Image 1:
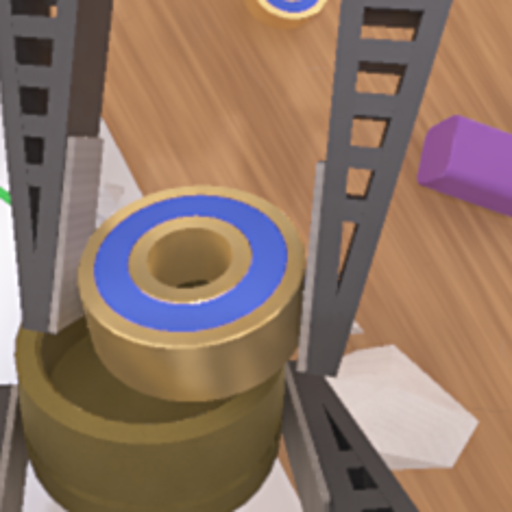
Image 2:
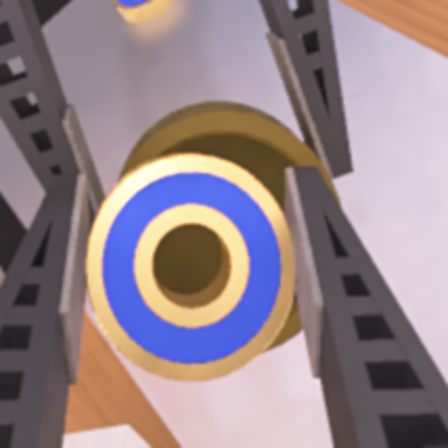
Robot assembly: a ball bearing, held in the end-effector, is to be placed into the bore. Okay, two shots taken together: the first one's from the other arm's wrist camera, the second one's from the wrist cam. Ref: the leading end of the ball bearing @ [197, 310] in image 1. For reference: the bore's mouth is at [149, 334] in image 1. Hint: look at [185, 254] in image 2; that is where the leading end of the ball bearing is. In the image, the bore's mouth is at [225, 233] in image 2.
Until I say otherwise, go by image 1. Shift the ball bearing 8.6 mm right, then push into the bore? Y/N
No. That move goes the wrong way. Tilt the ball bearing's rear end 6° right and 7° away from the camera, pivoting on its leading end. Move the ball bearing 8.6 mm left. Then slide it straight in.
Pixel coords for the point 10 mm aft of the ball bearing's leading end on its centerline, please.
[191, 269]
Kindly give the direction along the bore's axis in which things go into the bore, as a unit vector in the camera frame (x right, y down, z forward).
[0.02, 0.88, 0.47]
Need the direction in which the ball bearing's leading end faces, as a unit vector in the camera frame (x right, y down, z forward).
[0.13, 0.82, 0.56]
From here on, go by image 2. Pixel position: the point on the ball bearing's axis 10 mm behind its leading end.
[190, 262]
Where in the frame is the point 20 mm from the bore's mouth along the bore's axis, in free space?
[232, 262]
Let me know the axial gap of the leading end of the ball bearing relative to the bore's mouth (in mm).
5.2 mm
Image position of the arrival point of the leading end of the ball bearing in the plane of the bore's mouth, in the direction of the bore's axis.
[185, 247]
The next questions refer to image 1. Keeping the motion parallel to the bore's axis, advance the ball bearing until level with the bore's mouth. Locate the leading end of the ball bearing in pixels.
[197, 332]
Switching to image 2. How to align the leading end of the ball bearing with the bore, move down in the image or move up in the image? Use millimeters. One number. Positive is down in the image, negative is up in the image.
-2.9
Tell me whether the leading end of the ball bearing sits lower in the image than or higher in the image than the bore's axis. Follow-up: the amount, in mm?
lower, 2.9 mm
